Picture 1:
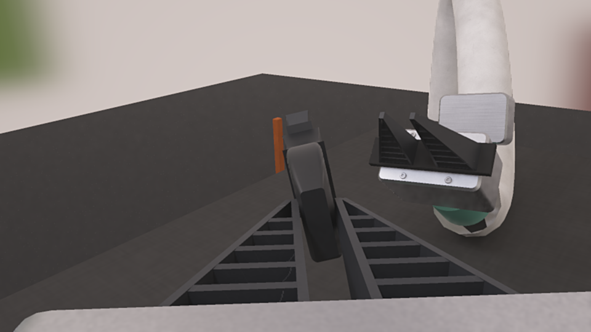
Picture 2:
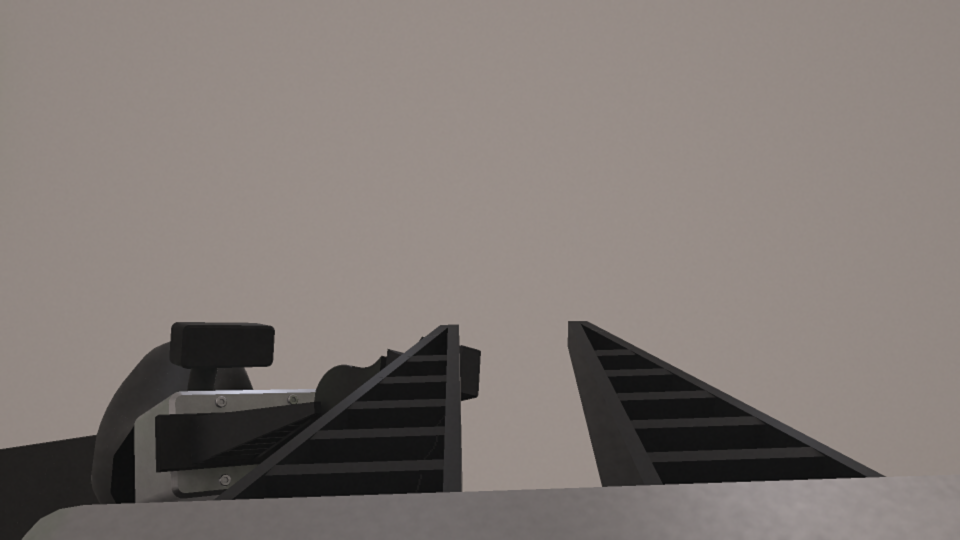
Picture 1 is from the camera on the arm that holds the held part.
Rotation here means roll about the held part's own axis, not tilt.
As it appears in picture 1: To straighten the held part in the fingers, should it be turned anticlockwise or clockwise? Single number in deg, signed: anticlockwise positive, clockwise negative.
-12
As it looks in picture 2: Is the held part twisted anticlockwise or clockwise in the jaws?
Clockwise
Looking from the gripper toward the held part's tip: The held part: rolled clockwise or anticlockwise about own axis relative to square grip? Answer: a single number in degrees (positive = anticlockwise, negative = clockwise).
12
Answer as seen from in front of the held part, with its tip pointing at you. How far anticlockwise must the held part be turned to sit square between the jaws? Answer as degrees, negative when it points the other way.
12
